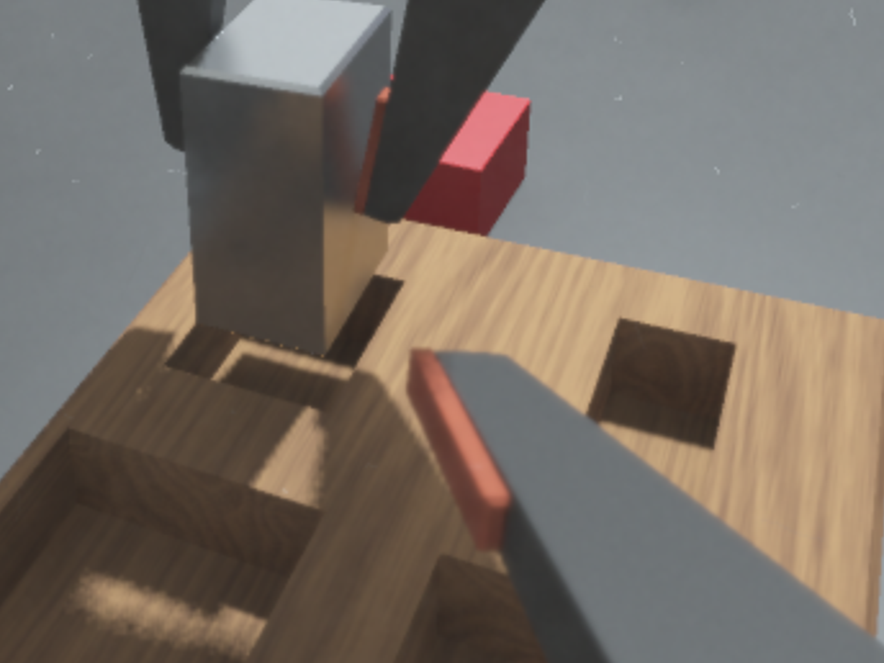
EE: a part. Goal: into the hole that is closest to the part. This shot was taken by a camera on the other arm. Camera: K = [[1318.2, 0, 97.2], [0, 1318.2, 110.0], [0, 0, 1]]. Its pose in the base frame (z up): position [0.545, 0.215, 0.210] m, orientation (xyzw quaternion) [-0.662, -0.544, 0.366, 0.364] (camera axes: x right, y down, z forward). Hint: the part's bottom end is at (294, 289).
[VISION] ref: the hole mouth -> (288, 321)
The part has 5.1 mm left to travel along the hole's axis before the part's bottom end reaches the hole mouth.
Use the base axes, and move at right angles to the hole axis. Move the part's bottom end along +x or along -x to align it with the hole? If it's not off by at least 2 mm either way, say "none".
+x
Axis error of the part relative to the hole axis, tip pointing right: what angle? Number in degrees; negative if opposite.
0
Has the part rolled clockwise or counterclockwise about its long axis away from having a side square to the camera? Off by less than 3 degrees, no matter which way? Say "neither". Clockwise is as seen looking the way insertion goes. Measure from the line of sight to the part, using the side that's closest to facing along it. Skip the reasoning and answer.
Clockwise
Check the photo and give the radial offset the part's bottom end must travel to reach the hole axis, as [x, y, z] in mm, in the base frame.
[2.7, -2.1, 0.0]
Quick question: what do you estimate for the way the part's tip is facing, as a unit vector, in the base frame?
[0.00, 0.00, -1.00]
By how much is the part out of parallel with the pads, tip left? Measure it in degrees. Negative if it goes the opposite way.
-10
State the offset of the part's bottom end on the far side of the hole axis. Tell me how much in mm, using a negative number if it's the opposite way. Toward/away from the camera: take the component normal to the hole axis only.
3.2
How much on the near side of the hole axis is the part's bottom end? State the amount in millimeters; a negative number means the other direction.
-3.2
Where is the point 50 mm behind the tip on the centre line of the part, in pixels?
(289, 52)
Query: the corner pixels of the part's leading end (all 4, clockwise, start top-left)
(270, 233), (380, 256), (321, 355), (203, 324)
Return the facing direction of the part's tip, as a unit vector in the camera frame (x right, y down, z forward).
[0.09, 0.88, 0.47]
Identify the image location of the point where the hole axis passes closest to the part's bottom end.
(287, 299)
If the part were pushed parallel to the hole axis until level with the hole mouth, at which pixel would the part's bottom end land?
(295, 311)
